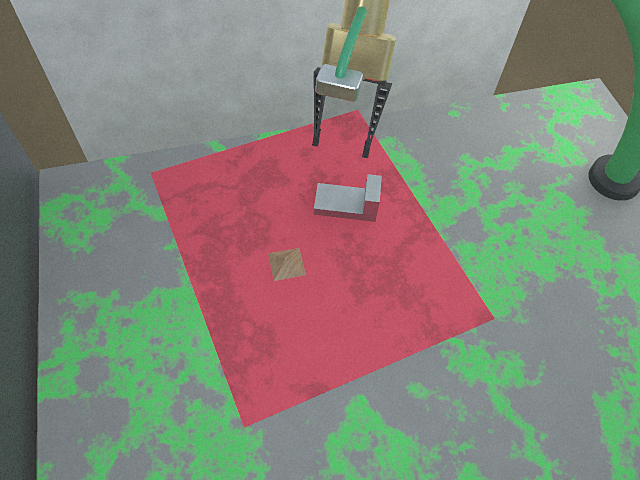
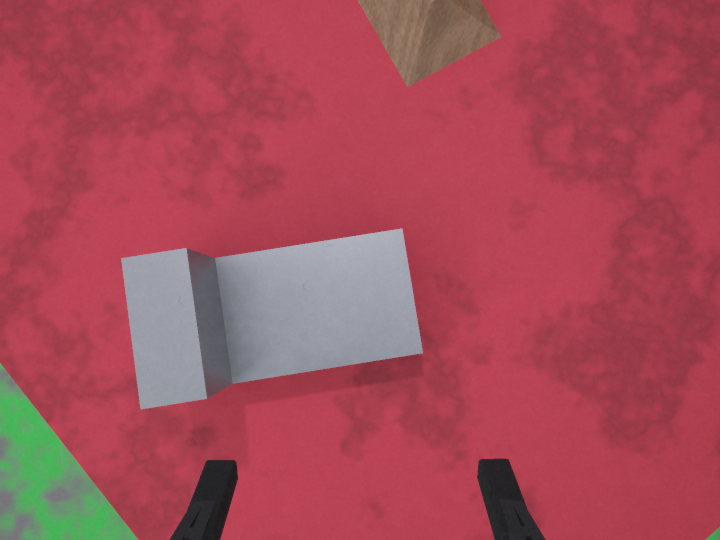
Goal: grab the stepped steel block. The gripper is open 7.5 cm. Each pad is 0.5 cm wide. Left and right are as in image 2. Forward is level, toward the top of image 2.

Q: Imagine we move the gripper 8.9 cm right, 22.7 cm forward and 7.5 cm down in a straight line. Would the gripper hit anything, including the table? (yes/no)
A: yes
